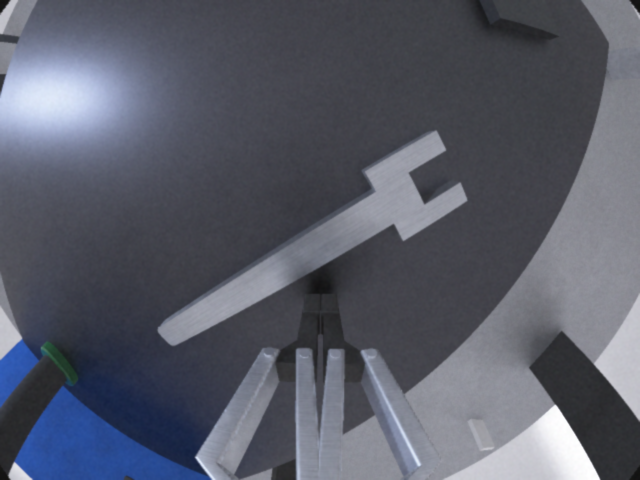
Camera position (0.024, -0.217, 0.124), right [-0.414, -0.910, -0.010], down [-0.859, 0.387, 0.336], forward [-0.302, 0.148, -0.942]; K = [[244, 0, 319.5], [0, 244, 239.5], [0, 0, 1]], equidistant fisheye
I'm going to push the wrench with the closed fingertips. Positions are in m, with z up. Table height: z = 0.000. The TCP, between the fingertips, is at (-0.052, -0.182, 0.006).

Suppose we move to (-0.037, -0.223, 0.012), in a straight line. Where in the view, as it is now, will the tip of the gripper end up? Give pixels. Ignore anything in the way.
(380, 263)

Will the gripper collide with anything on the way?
No.
